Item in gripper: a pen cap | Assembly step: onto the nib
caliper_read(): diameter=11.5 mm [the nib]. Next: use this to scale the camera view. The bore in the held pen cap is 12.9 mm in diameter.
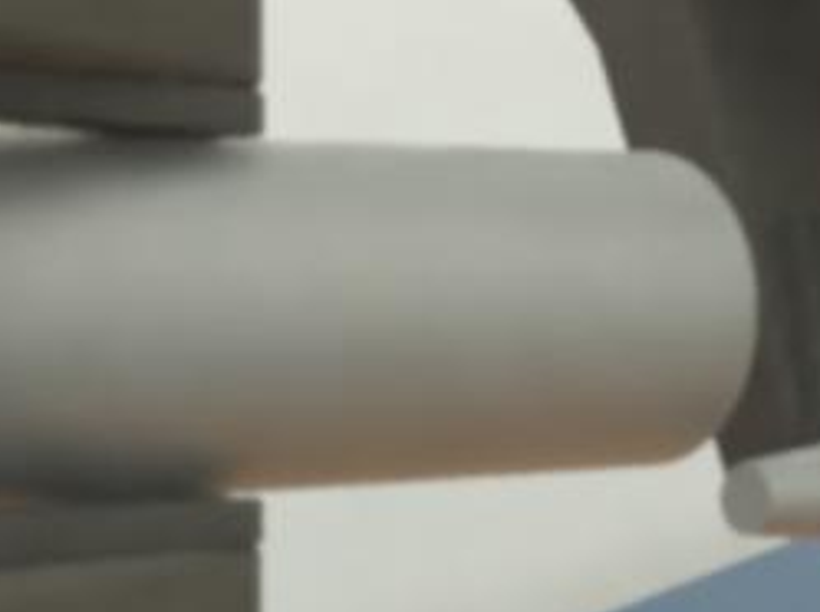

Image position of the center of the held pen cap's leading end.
(650, 309)

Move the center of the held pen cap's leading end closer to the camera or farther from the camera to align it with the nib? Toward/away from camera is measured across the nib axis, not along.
closer

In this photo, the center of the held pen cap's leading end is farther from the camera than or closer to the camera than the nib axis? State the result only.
farther

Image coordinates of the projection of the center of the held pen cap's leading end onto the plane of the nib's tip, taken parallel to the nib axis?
(652, 309)

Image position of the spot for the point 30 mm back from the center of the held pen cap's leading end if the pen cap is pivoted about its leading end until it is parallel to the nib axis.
(117, 317)

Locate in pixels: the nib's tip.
(745, 499)

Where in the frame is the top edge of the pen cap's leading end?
(642, 152)

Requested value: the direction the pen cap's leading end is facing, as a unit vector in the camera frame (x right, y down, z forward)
[0.76, -0.02, 0.65]

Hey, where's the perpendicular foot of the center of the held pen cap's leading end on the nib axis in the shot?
(742, 499)

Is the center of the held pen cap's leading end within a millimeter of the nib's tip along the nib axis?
yes

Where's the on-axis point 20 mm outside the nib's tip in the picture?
(407, 526)
